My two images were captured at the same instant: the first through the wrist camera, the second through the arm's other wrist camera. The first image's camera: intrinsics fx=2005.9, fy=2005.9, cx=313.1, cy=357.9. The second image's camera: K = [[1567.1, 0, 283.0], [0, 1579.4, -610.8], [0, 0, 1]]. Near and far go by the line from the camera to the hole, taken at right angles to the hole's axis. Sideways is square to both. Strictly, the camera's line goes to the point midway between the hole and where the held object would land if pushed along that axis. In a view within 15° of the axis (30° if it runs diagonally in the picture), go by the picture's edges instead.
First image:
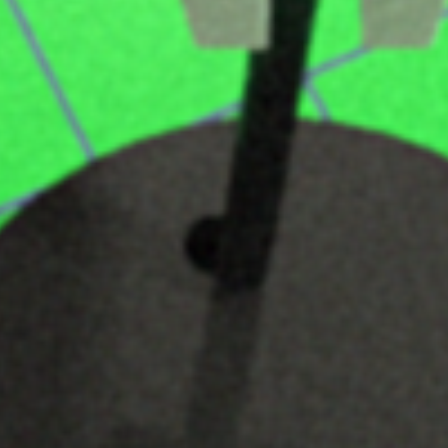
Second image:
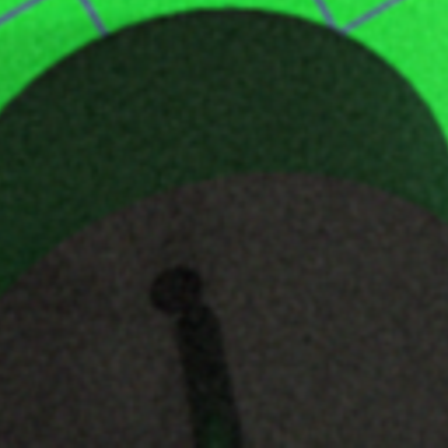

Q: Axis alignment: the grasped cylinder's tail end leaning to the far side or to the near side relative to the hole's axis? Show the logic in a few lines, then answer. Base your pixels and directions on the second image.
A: If it were straight, the grasped cylinder would be seen about 40° from end-on
It's seen about 24° from end-on
Its tail end leans 40 - 24 = 16° to the near side, so its leading end points to the far side
So: Near side
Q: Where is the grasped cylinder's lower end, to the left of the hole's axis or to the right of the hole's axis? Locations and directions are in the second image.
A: Right
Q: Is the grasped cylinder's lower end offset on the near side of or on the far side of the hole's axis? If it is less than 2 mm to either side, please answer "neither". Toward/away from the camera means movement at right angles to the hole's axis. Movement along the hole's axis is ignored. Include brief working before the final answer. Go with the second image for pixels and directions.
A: The second image: leading end at [197, 327], hole at [175, 290]
The first image: leading end at [241, 273], hole at [215, 245]
Let g be the gap along the axis, d the offset away from the second image's camera, and s the offset to the right in the second image
s ≈ 1.8 mm
In the second image it looks 3.9 mm out along the axis: 0.62 g + 0.78 d - 0.01 s = 3.9
In the first image it looks -1.5 mm out along the axis: 0.3 g - 0.86 d + 0.42 s = -1.5
Solving: g = 2.1 mm, d = 3.4 mm
So: Far side
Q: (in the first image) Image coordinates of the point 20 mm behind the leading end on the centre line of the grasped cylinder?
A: [262, 147]
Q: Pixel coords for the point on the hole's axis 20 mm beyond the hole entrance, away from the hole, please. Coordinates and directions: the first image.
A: [240, 178]
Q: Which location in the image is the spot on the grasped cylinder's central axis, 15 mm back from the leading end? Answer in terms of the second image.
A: [210, 396]
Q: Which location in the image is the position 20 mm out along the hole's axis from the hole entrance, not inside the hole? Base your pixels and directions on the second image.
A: [196, 435]
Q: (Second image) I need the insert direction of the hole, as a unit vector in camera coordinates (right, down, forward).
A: [-0.17, -0.15, 0.97]
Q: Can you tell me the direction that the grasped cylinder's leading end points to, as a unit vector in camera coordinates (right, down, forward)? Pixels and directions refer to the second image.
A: [-0.14, 0.13, 0.98]
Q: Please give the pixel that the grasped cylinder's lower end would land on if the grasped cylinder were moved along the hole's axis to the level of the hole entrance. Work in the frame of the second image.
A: [195, 313]
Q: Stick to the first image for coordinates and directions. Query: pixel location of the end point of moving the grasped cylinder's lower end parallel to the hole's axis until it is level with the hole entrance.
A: [239, 279]
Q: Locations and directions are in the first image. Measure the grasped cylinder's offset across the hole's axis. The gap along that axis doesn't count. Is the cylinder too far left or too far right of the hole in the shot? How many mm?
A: Right, 3.2 mm
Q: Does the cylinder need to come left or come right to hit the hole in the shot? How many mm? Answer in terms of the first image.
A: Left, 3.2 mm
